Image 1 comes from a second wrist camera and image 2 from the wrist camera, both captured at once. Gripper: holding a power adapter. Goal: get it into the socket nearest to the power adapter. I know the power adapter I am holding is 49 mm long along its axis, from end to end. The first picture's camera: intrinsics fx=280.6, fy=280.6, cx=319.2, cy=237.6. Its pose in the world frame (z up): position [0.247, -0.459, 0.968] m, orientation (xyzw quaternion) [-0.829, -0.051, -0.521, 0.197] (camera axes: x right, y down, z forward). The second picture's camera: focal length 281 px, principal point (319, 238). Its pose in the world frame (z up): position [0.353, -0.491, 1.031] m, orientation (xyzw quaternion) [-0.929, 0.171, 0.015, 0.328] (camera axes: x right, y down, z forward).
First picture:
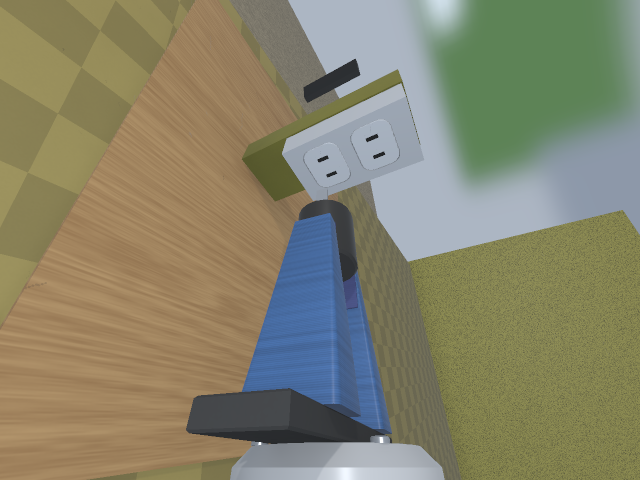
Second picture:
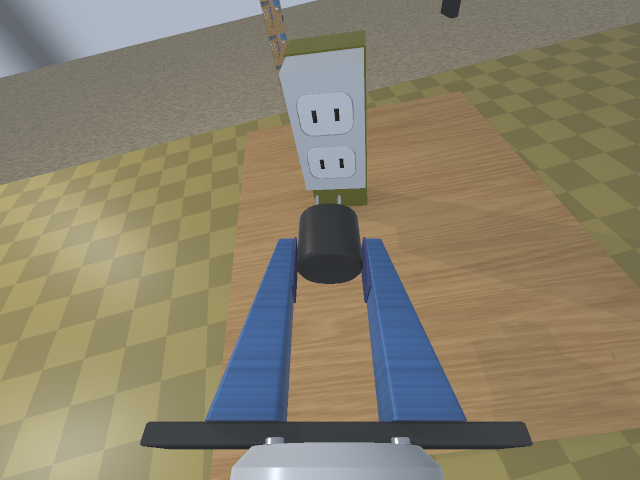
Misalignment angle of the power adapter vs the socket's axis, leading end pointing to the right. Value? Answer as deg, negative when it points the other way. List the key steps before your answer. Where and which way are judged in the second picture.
Leading end at (328, 199)
30 mm back along its center line: (329, 239)
If it were straight, that would be at (323, 240)
The difference has a component of 5.3 px to the right
At about 1.94 px/mm, that's 5.3 / 1.94 = 2.7 mm
Its back end leans asin(2.7 / 30) = 5° that way, so its leading end points to the left
Answer: -5

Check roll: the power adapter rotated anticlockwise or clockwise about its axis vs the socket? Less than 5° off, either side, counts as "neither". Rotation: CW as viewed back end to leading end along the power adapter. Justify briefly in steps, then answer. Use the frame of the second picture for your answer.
Across its leading end, its midline runs from (315, 199) to (340, 199)
Matched to the socket, that would run from (315, 200) to (340, 197)
So it's rolled about 8° clockwise
Answer: Clockwise

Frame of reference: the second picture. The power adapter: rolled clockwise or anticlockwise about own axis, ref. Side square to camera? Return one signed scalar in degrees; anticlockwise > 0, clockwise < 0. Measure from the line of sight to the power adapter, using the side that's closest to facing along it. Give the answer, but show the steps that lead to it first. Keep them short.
Across its leading end, its midline runs from (315, 199) to (340, 199)
Square to the camera, that would run from (315, 199) to (340, 198)
So it's rolled about 2° clockwise
Answer: -2

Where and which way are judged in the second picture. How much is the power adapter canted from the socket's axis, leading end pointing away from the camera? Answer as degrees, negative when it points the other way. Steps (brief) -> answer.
If it were straight, the power adapter would be seen about 45° from end-on
It's seen about 43° from end-on
Its back end leans 45 - 43 = 2° nearer to the camera, so its leading end points further from the camera
Answer: 2

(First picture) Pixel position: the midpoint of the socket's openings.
(327, 166)

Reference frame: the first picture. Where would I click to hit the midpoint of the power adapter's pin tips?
(325, 197)

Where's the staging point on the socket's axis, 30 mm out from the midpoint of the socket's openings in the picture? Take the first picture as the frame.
(324, 194)

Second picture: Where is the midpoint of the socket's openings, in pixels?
(331, 163)

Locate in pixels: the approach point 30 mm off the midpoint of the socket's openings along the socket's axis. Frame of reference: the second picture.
(328, 196)

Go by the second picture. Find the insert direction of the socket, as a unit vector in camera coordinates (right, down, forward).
[0.09, -0.80, 0.60]

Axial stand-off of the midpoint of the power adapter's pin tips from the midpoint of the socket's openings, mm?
33.0 mm

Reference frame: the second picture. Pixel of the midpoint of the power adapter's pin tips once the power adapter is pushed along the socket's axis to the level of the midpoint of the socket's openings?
(331, 162)

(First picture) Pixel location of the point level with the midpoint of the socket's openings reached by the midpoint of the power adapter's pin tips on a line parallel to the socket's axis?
(328, 166)
